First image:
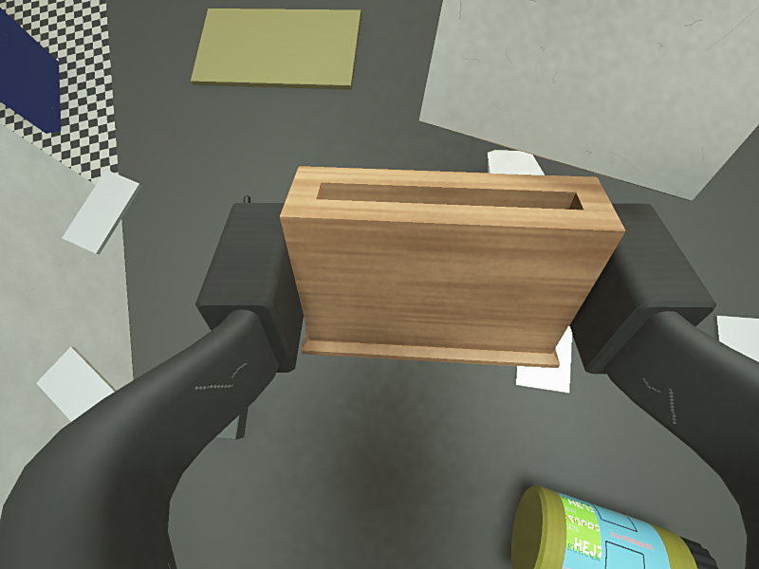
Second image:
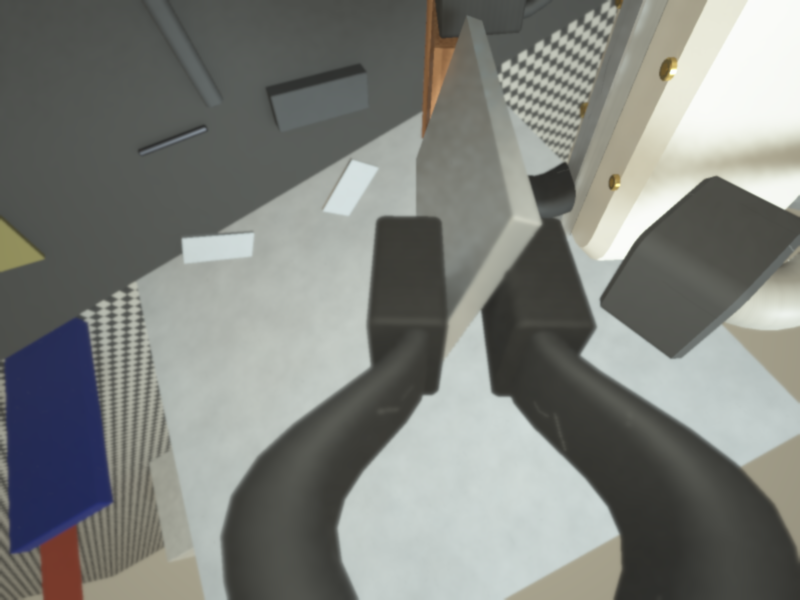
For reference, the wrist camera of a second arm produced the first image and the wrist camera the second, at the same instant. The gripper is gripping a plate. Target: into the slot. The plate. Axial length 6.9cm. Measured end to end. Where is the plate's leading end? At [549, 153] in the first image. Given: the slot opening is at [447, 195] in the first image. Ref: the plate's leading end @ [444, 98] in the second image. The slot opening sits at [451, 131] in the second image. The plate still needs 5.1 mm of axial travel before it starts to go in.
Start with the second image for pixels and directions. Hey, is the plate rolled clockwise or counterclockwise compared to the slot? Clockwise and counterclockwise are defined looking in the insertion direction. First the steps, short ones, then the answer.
Across its tip, its midline runs from [438, 95] to [451, 100]
Matched to the slot, that would run from [437, 97] to [452, 98]
So it's rolled about 16° clockwise
So: Clockwise

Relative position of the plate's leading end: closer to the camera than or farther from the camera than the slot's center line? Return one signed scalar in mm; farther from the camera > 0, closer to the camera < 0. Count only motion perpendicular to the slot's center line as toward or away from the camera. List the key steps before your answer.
The second image: tip at [444, 98], slot at [451, 131]
The first image: tip at [549, 153], slot at [447, 195]
Let g be the gap along the axis, d the offset away from the second image's camera, and s the offset to the right in the second image
s ≈ -1.2 mm
In the second image it looks -7.9 mm out along the axis: 0.58 g + 0.82 d + 0.01 s = -7.9
In the first image it looks 6.9 mm out along the axis: 0.83 g - 0.15 d - 0.54 s = 6.9
Solving: g = 5.1 mm, d = -13.3 mm
So: -13.3

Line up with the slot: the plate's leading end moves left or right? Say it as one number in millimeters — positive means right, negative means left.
1.2

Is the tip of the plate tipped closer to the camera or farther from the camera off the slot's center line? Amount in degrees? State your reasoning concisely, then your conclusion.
Tip at [444, 98]
50 mm back along its center line: [457, 229]
If it were straight, that would be at [451, 253]
The difference has a component of 22.1 px closer to the camera
At about 3.67 px/mm, that's 22.1 / 3.67 = 6.0 mm
Its back end leans asin(6.0 / 50) = 7° that way, so its tip points farther from the camera
So: Farther, 7 deg

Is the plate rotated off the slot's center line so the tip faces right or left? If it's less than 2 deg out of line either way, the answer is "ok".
ok

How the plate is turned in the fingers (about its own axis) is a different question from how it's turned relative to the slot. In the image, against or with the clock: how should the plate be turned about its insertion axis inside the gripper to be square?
against the clock

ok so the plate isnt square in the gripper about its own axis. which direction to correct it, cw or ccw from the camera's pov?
ccw
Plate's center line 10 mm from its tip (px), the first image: [588, 73]
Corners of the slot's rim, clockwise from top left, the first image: [321, 182], [576, 192], [584, 210], [316, 199]
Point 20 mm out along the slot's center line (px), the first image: [472, 28]
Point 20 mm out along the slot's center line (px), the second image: [453, 180]
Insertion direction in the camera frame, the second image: [0.03, -0.85, 0.53]
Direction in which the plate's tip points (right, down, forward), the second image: [0.02, -0.78, 0.63]
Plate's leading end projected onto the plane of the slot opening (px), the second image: [444, 86]
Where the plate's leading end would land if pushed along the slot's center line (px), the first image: [537, 186]
